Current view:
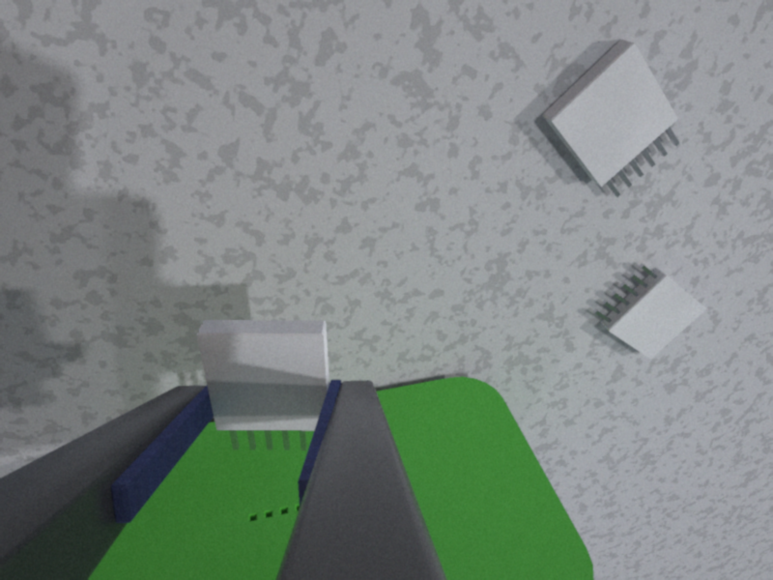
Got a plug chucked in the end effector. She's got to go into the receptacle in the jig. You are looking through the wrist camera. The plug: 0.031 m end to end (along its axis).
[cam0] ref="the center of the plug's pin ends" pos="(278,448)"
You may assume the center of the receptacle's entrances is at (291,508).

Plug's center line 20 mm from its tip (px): (268,374)
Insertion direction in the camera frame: [0.04, 0.82, 0.57]
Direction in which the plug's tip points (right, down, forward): [-0.01, 0.85, 0.53]
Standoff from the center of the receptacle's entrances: 21 mm
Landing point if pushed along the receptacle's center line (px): (292,509)
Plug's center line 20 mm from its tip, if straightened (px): (262,377)
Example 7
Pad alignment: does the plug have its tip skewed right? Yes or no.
No
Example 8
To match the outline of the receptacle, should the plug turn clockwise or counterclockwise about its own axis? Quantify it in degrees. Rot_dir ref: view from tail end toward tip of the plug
13° counterclockwise
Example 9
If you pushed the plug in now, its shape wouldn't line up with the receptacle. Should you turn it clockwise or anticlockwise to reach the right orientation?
Turn it anticlockwise.
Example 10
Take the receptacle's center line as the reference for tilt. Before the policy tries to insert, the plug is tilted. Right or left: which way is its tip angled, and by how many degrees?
Left, 3 degrees
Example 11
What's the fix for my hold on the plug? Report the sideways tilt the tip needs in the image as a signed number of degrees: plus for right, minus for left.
3°
